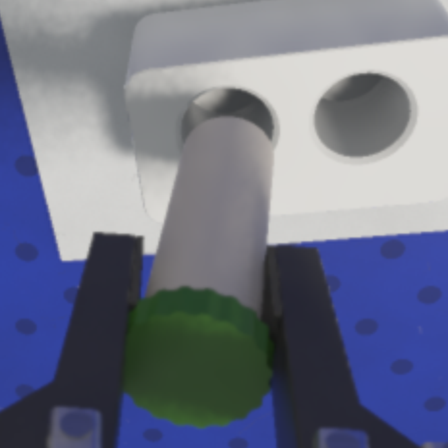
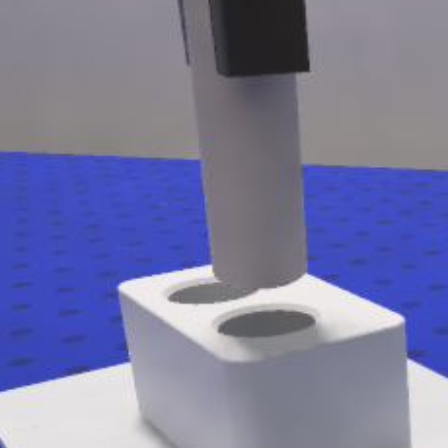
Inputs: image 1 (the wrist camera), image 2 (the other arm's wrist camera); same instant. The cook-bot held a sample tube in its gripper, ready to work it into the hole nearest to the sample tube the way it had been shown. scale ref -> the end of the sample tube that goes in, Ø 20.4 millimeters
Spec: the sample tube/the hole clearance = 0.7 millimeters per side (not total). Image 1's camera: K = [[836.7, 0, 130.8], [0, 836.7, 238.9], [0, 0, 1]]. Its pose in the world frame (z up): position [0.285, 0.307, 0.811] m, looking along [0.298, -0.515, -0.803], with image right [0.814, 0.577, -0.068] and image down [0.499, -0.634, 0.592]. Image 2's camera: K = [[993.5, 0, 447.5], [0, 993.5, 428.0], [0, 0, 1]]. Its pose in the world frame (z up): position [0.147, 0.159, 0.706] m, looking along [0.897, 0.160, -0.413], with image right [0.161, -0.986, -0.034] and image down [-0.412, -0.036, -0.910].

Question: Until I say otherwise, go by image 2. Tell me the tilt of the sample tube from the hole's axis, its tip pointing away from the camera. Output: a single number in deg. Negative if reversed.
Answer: +6
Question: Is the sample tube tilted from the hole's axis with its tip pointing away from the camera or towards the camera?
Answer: away
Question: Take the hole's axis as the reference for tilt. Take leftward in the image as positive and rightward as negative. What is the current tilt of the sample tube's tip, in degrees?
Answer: 2°
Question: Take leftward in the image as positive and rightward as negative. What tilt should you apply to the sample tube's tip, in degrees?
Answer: -2°
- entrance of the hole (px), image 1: (227, 132)
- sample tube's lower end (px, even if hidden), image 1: (228, 155)
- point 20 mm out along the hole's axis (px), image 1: (229, 178)
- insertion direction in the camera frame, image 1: [0.07, -0.59, 0.80]
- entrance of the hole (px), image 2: (266, 319)
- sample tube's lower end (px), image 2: (260, 273)
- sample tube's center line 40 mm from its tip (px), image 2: (244, 83)
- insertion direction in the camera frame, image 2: [0.03, 0.91, 0.41]
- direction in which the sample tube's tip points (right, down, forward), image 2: [-0.01, 0.86, 0.50]
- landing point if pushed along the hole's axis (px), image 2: (266, 319)
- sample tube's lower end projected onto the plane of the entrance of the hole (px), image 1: (227, 132)
